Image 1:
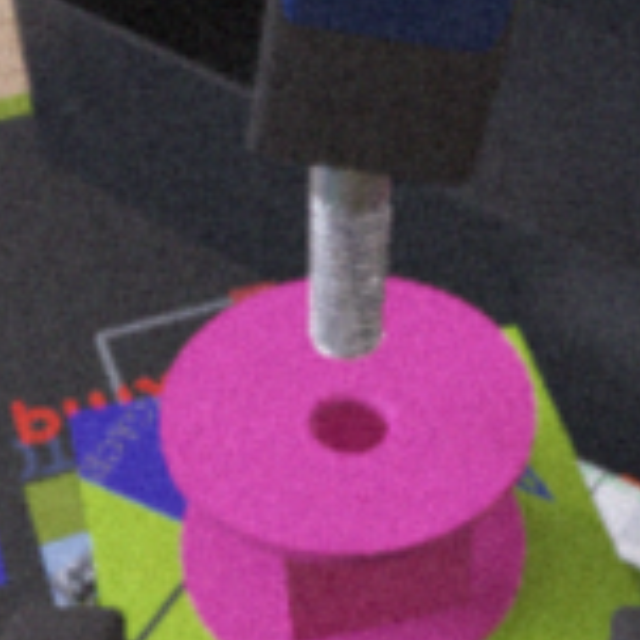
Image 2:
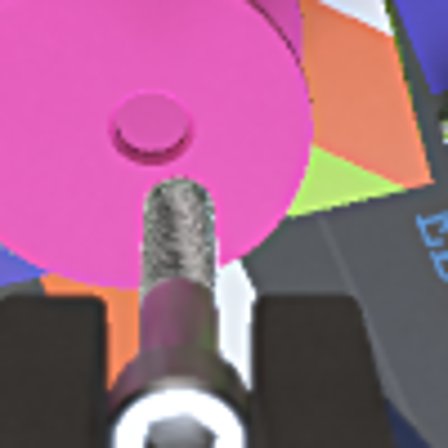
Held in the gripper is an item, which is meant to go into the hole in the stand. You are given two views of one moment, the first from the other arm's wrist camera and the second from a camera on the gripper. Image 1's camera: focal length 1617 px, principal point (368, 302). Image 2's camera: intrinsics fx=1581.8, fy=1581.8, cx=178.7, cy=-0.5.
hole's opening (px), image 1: (352, 421)
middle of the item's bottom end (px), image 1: (347, 335)
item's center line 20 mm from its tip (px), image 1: (350, 195)
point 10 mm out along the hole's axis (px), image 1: (350, 361)
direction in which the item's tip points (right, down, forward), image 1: [-0.03, 0.71, 0.70]
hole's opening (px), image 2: (151, 128)
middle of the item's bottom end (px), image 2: (179, 207)
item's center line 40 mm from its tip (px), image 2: (179, 435)
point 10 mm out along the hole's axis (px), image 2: (147, 170)
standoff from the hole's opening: 17.8 mm
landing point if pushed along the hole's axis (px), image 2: (183, 128)
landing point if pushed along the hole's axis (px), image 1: (351, 446)

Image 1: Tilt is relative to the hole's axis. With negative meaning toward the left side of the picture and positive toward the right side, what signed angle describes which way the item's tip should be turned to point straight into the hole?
+2°

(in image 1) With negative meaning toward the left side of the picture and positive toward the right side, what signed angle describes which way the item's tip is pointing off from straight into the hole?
-2°

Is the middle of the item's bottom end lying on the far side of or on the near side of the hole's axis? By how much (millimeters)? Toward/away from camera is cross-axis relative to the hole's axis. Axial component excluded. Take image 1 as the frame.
near side, 3.8 mm
